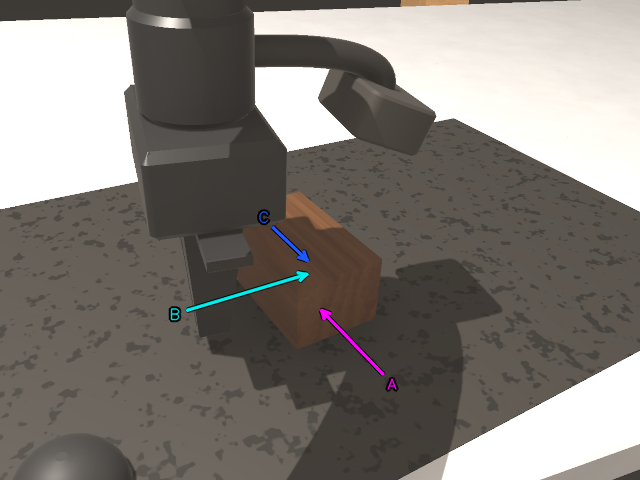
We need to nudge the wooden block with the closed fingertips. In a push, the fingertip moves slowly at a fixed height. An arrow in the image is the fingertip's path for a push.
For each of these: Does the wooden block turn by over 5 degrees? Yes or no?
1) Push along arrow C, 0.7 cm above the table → Yes
